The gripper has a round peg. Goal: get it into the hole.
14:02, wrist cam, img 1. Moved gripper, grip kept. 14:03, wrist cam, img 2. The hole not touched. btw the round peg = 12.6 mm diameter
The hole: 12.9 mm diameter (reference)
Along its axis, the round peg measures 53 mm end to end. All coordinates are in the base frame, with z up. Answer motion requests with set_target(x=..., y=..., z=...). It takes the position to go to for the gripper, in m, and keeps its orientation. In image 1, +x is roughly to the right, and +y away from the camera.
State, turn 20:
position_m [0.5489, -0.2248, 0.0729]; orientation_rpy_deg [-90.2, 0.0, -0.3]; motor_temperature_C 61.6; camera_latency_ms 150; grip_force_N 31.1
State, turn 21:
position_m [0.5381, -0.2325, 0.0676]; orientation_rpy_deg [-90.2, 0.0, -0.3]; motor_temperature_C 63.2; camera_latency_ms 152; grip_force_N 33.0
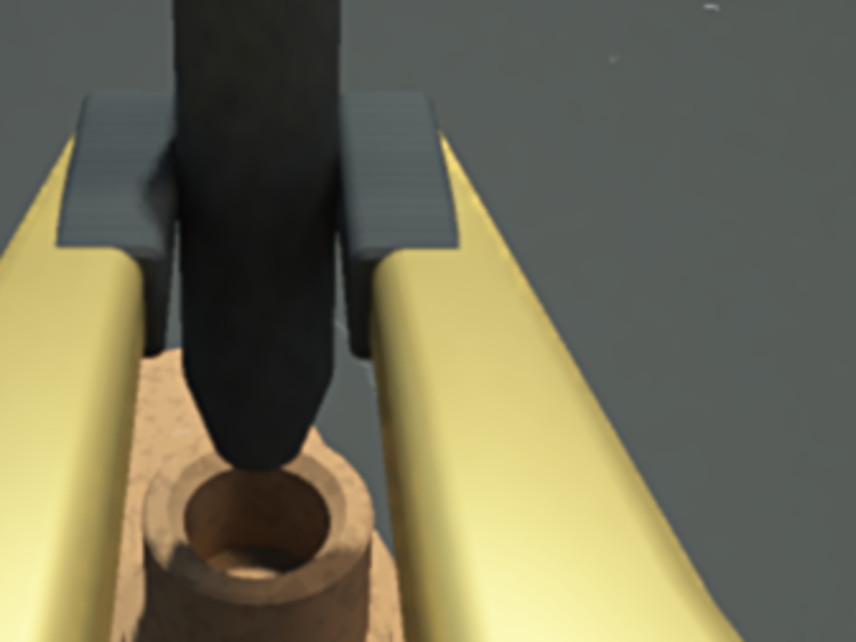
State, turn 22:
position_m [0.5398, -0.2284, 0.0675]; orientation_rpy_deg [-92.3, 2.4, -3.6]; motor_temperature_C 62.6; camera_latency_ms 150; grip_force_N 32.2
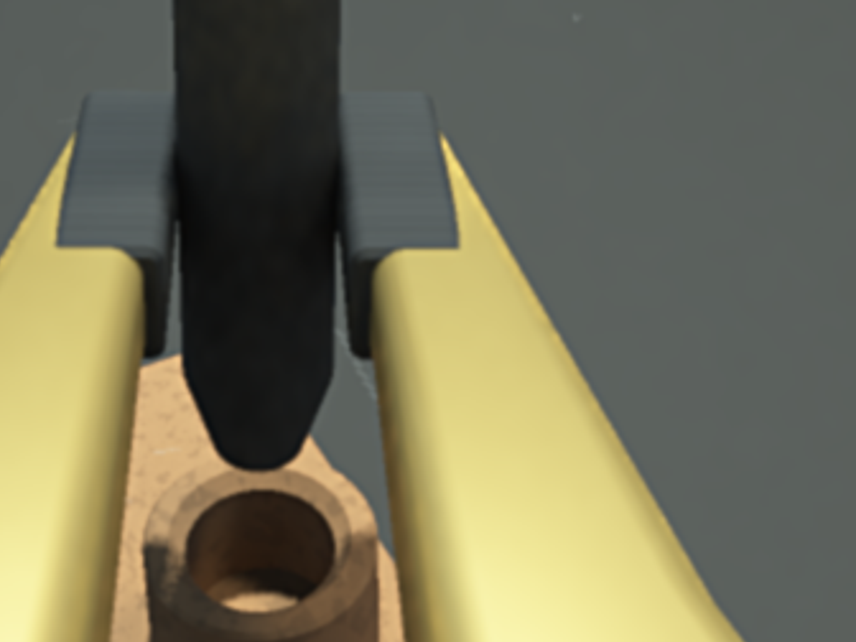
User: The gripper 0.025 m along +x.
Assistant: set_target(x=0.5648, y=-0.2284, z=0.0675)

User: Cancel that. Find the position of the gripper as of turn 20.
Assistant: [0.5489, -0.2248, 0.0729]
